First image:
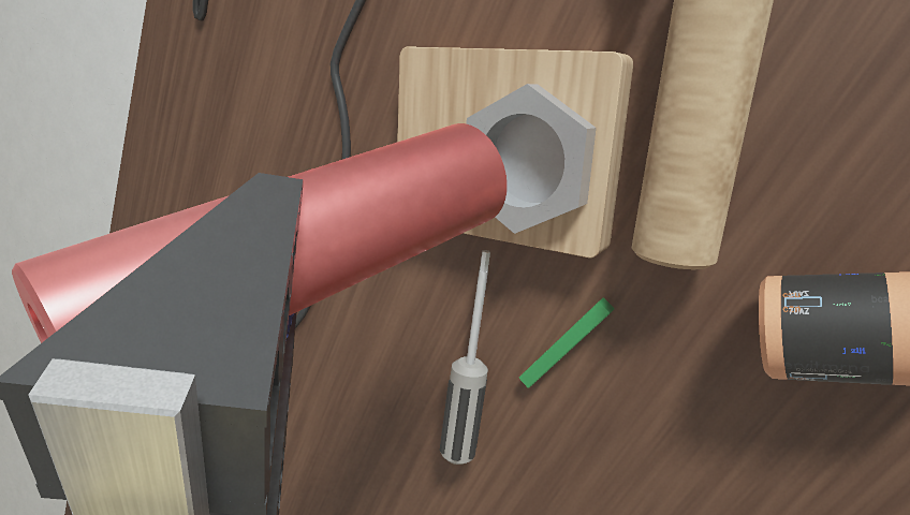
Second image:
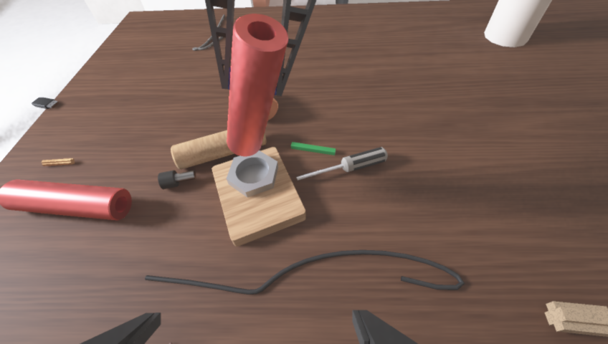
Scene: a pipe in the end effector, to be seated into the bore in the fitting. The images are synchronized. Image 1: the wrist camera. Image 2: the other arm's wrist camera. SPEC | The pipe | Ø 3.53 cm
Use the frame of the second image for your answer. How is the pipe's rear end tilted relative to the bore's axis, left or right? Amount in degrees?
right, 13 degrees

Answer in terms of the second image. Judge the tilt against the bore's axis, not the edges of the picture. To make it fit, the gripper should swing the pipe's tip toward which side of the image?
Right

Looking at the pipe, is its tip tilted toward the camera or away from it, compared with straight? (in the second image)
away
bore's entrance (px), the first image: (520,161)
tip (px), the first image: (468,174)
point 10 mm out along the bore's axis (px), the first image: (509,163)
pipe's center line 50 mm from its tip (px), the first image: (351,220)
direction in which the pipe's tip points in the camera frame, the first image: [0.71, -0.36, 0.60]
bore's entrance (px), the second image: (252,169)
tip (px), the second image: (244,141)
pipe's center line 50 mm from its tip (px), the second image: (249,111)
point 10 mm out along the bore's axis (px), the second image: (250,164)
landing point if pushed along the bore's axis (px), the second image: (252,168)
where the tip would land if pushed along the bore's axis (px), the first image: (523,162)
